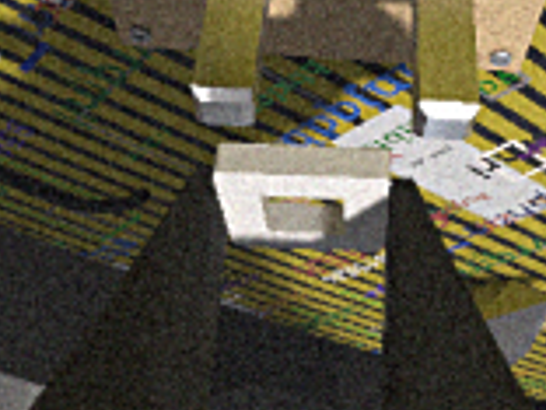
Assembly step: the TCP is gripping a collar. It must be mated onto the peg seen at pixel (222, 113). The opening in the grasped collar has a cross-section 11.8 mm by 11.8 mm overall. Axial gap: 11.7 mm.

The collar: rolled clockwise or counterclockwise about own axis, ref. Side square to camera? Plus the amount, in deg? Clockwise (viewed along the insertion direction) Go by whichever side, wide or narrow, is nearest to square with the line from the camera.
counterclockwise, 5°
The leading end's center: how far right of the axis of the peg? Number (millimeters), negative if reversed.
14.0
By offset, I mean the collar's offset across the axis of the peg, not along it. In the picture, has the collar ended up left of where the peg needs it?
No
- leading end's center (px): (306, 185)
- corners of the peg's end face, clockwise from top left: (200, 100), (241, 103), (243, 125), (204, 123)
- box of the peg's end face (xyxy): [200, 100, 243, 125]
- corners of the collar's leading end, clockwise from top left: (216, 140), (390, 147), (384, 224), (236, 217)
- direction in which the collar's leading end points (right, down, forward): [0.04, -0.84, 0.54]
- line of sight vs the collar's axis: 62°
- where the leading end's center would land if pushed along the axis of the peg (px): (311, 119)
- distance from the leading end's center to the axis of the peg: 14.0 mm
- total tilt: 0°
